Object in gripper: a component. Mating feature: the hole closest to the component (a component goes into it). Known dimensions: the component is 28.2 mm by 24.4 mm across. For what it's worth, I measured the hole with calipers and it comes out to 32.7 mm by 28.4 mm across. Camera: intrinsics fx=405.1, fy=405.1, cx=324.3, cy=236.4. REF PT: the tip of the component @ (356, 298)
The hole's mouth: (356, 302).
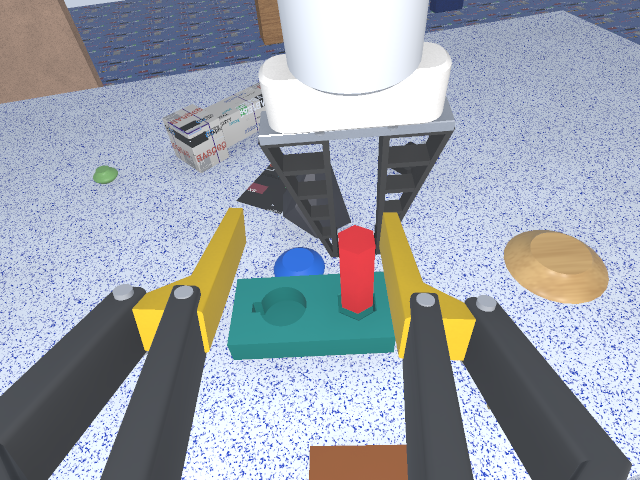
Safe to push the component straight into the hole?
Not yet. Shift the component 2 mm nearer to the camera. Then push it straight in.
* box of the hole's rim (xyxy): [338, 286, 375, 318]
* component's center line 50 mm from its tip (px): (356, 258)
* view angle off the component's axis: 35 degrees
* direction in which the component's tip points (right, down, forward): [0.06, 0.69, 0.72]
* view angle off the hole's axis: 35 degrees
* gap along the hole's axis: 2 mm
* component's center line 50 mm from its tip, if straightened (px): (356, 258)
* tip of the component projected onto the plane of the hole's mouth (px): (356, 300)
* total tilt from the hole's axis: 0 degrees
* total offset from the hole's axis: 2 mm
